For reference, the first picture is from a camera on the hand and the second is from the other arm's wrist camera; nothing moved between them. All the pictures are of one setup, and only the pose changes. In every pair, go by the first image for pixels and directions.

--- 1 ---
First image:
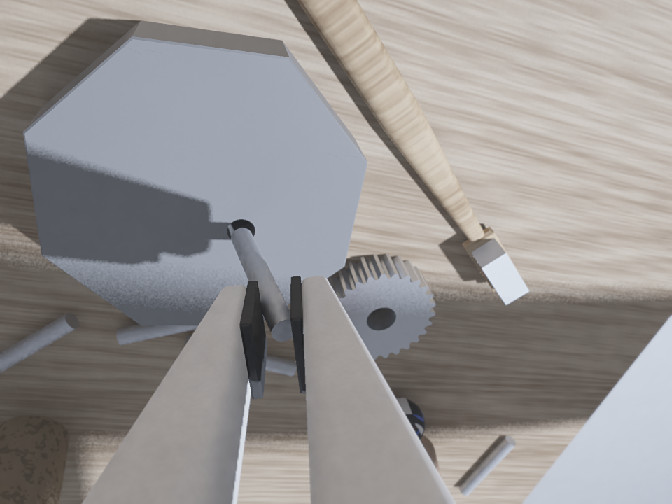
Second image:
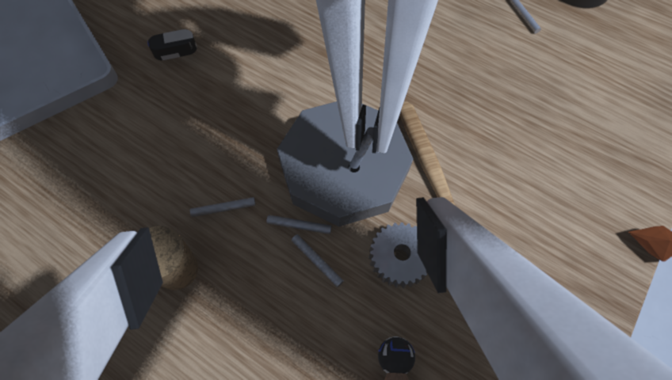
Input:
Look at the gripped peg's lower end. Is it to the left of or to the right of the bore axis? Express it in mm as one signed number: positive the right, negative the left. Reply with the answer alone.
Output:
0.0

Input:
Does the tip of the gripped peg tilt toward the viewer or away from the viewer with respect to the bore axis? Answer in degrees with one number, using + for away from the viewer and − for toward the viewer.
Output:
3

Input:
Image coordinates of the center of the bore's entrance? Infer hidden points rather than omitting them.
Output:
(241, 231)

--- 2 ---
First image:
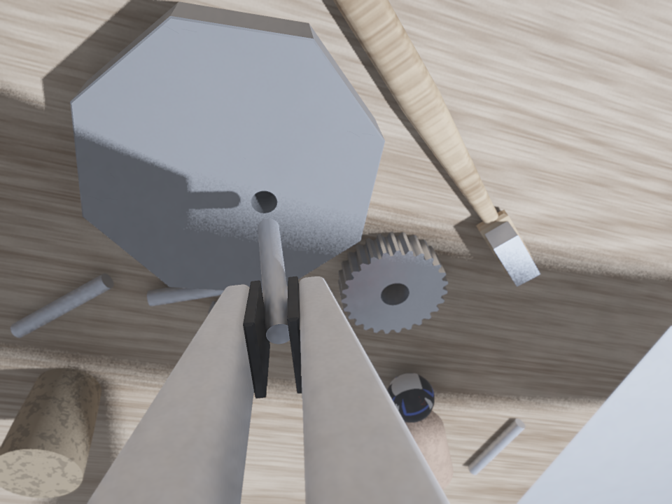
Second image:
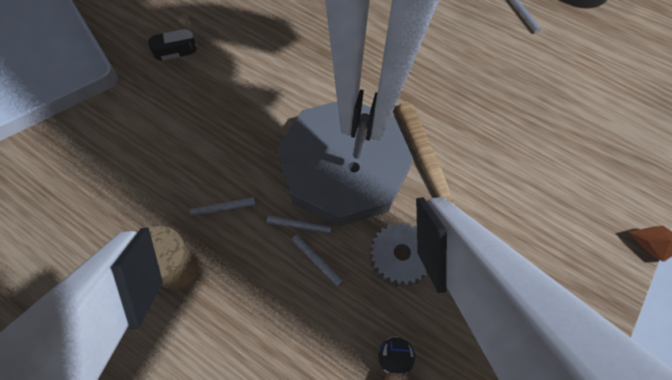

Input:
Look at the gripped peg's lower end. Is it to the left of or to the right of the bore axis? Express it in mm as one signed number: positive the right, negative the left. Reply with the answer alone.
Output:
1.0

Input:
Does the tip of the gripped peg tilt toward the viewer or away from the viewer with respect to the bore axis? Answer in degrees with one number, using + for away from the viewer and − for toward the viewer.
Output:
0

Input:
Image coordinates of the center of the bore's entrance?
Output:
(264, 202)

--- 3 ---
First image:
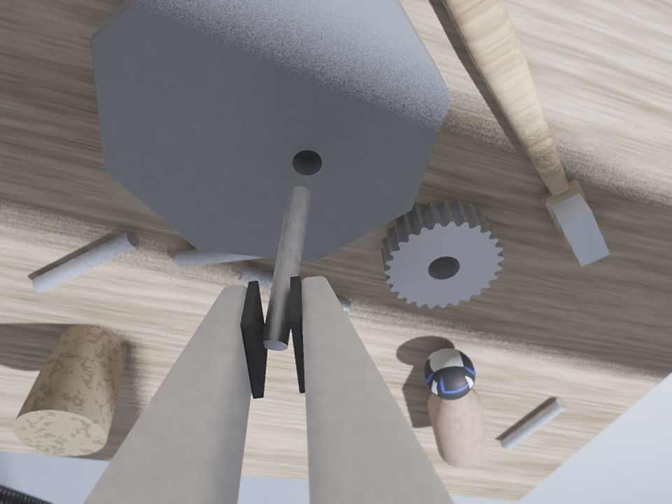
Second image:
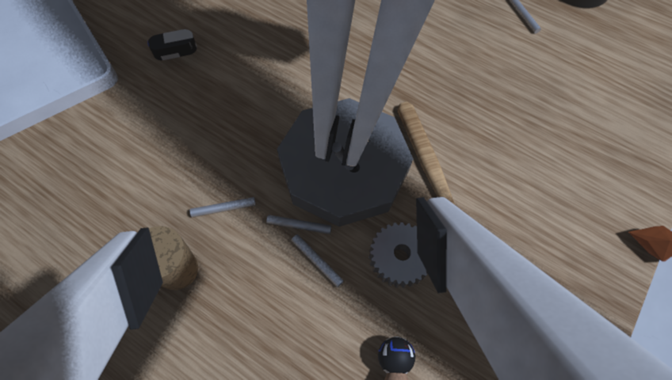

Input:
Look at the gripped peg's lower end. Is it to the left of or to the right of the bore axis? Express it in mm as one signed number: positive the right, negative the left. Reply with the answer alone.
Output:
-1.9

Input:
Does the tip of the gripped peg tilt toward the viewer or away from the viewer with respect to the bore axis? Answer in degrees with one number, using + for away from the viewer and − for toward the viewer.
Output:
-16

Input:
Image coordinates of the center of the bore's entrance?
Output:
(307, 163)
